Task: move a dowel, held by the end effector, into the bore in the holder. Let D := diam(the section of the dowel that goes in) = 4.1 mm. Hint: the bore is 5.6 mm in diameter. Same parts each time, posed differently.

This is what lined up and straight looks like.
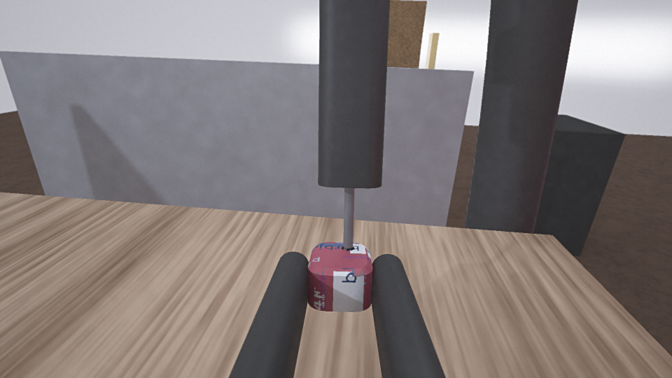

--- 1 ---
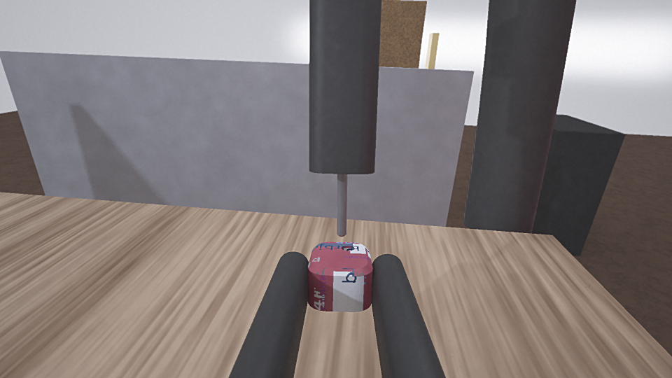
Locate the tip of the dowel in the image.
[341, 235]
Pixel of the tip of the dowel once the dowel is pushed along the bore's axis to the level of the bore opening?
[341, 248]
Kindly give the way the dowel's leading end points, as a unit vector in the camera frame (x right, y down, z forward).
[-0.01, 0.96, 0.28]

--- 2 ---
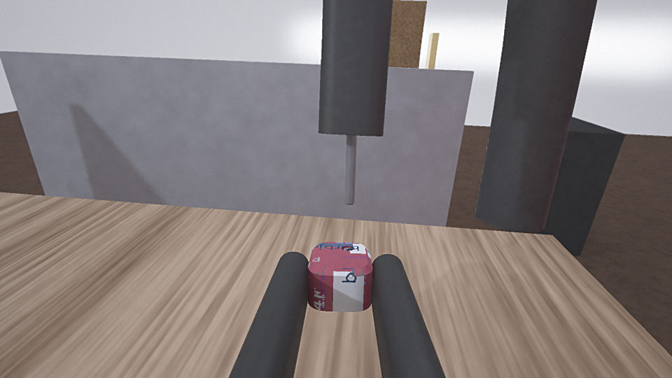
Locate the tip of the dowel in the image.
[349, 204]
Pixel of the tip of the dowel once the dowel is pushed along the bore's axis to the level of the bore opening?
[348, 247]
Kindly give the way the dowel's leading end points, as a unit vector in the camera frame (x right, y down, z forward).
[-0.02, 0.98, 0.19]

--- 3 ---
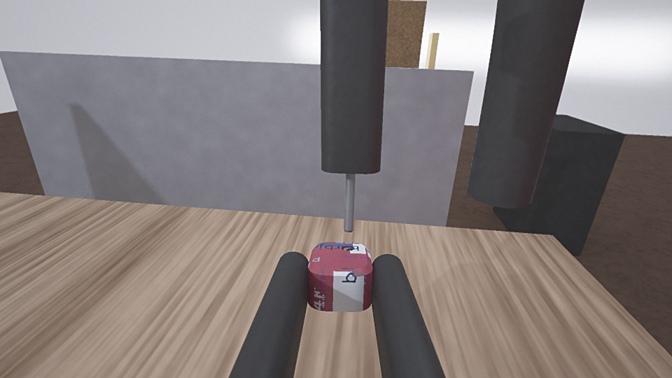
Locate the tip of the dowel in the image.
[348, 232]
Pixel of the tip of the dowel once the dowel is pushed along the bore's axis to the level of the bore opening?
[348, 246]
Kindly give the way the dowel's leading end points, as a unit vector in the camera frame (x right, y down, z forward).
[-0.04, 1.00, -0.06]

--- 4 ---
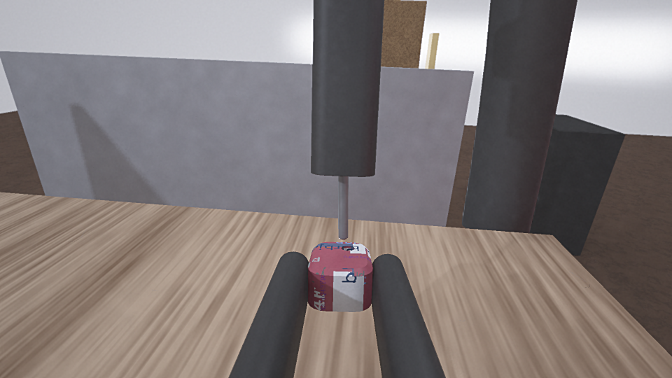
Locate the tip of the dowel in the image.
[343, 238]
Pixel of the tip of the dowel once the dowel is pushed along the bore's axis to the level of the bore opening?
[343, 248]
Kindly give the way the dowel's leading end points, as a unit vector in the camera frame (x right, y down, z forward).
[0.00, 0.98, 0.18]

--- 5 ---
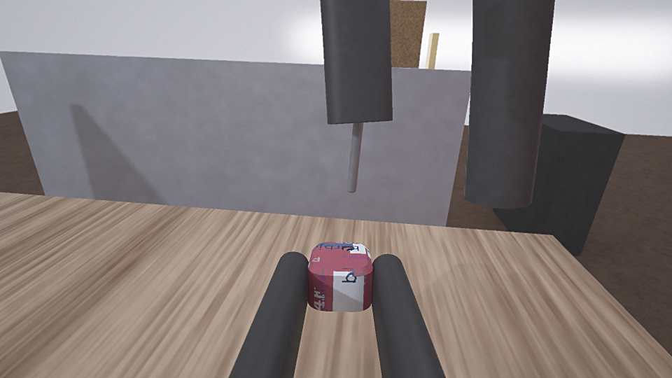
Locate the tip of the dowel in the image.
[351, 191]
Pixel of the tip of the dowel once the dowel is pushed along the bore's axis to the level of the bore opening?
[349, 244]
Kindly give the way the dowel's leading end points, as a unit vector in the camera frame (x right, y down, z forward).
[-0.09, 0.96, 0.28]

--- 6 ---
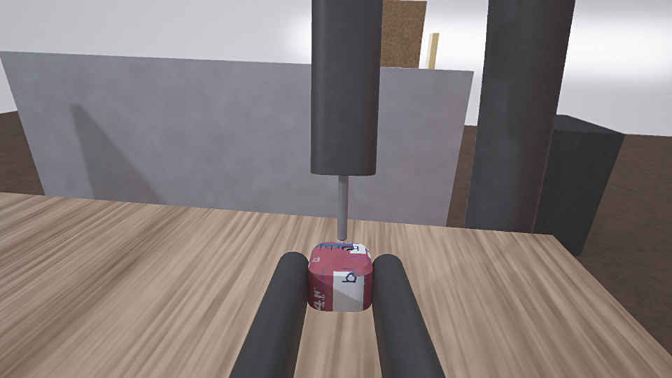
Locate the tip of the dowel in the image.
[342, 239]
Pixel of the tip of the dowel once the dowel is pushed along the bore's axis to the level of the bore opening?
[341, 250]
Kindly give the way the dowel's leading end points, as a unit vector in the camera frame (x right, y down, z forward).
[-0.02, 0.98, 0.18]

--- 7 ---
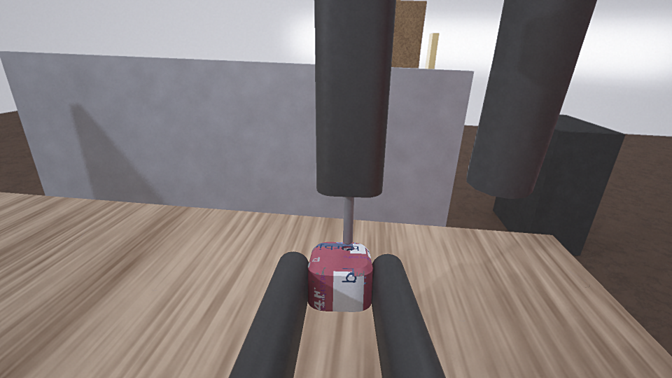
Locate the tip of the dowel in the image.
[347, 242]
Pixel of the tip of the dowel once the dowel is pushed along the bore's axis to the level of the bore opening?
[347, 246]
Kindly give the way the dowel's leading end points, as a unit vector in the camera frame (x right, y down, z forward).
[-0.01, 0.92, 0.40]
